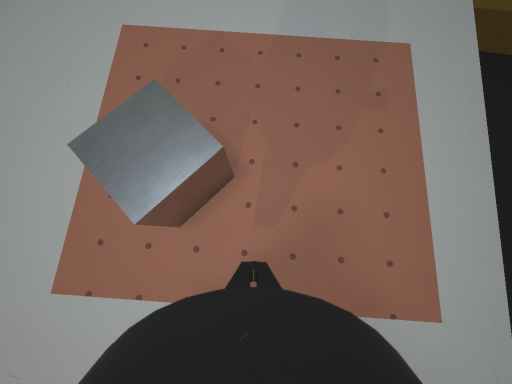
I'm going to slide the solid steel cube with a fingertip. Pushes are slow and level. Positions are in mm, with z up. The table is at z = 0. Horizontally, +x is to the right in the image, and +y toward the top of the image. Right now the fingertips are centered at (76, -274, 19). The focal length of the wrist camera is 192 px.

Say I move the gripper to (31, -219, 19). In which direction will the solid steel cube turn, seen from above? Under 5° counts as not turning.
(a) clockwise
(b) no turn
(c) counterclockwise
b

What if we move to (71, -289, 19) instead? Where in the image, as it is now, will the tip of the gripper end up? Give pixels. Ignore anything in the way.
(247, 287)
